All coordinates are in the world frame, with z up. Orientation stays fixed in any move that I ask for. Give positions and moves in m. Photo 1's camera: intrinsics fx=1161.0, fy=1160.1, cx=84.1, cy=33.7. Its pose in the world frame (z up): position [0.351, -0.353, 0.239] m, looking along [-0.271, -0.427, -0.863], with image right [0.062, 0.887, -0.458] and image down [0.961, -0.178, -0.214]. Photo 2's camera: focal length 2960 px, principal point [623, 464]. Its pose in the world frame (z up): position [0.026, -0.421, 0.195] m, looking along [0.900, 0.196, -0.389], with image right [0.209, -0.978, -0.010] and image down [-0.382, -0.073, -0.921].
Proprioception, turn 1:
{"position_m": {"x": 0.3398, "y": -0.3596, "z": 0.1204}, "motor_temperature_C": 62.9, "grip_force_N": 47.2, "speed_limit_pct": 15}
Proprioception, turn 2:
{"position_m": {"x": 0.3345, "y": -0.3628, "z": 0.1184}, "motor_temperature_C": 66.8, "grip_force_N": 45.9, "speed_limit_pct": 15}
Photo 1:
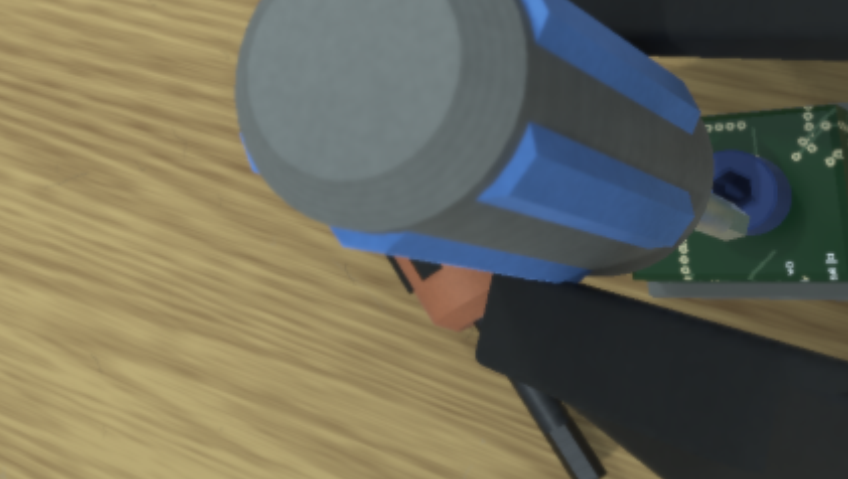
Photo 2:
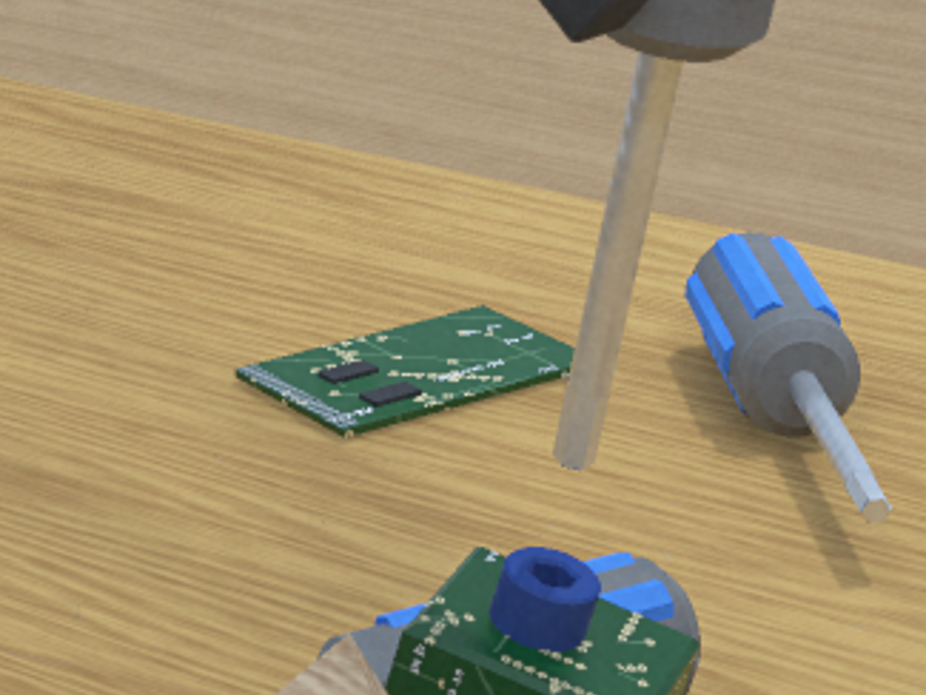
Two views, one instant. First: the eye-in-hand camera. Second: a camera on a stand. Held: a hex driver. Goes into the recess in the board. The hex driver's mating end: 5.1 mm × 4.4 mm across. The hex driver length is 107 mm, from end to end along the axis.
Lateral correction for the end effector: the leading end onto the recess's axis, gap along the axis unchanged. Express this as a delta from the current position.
{"x": -0.0056, "y": -0.0023, "z": -0.0009}
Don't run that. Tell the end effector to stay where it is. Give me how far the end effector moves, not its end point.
{"x": 0.0000, "y": 0.0000, "z": 0.0000}
